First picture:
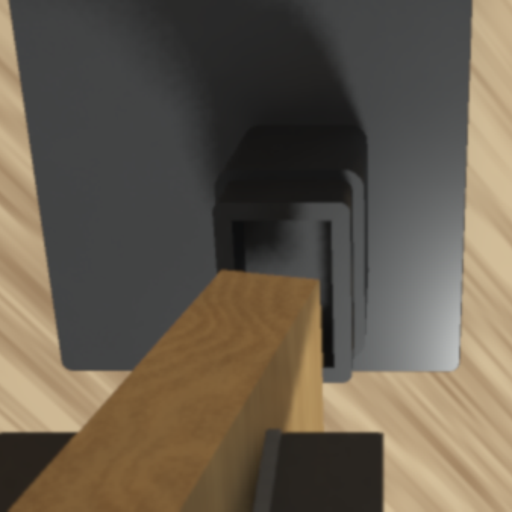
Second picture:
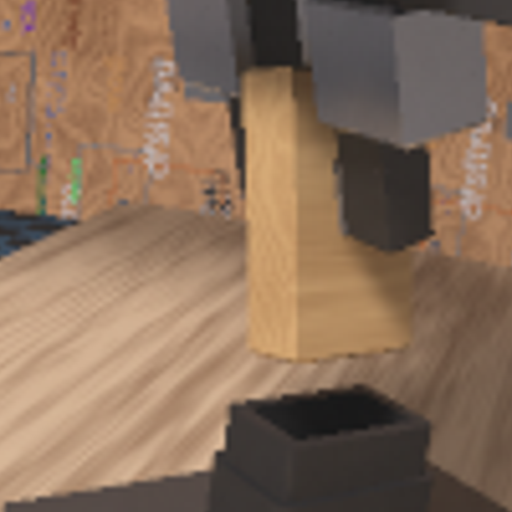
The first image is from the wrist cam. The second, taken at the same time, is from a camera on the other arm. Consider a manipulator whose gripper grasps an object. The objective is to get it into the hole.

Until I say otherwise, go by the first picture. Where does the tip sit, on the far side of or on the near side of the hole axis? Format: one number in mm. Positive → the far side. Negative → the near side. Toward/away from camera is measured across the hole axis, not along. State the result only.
2.2
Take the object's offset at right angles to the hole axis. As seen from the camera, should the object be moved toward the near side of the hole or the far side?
near
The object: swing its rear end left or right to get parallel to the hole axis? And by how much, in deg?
11 deg right
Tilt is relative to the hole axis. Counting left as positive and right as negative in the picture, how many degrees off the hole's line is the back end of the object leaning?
11°
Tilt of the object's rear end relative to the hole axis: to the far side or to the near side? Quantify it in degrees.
4 deg to the far side
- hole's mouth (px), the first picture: (284, 296)
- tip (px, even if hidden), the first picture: (275, 350)
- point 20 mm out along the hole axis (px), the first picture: (267, 363)
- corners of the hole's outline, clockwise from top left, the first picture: (231, 220), (331, 220), (334, 368), (240, 368)
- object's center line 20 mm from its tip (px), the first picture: (224, 434)
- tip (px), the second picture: (331, 352)
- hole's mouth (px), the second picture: (332, 414)
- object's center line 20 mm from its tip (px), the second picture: (330, 245)
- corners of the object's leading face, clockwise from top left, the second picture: (255, 354), (361, 340), (406, 349), (299, 364)
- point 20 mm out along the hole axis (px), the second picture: (345, 315)
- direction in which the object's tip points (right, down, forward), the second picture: [0.04, 0.98, 0.17]
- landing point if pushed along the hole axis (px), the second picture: (323, 416)
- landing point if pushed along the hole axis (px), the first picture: (286, 308)
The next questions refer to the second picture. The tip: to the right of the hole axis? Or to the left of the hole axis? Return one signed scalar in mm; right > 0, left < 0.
-1.7
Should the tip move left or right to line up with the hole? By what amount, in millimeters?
1.7 mm right
